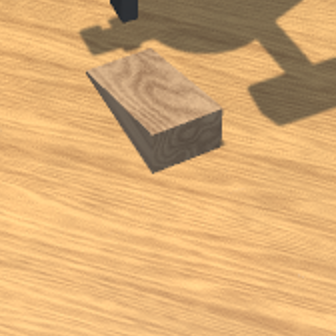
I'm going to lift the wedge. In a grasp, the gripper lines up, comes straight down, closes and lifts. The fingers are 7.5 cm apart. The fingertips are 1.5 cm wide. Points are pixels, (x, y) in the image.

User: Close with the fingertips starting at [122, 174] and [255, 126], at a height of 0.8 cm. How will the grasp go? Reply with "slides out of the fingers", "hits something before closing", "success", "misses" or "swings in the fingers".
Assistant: success
